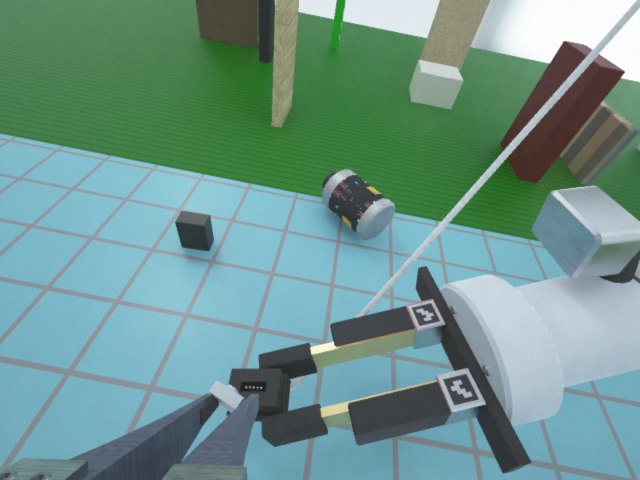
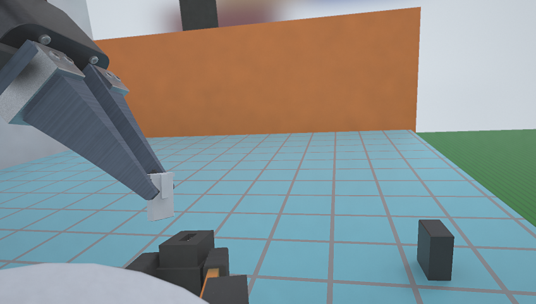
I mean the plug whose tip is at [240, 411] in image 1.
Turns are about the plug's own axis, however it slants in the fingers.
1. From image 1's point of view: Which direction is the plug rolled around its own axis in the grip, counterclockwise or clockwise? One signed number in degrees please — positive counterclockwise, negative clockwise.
-27
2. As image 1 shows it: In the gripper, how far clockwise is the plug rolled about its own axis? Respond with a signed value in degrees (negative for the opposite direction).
27
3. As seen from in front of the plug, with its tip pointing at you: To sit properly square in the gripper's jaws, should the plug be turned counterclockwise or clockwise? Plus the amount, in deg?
clockwise, 27 deg
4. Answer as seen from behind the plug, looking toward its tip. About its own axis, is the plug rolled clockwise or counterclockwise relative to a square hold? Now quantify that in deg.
clockwise, 27 deg
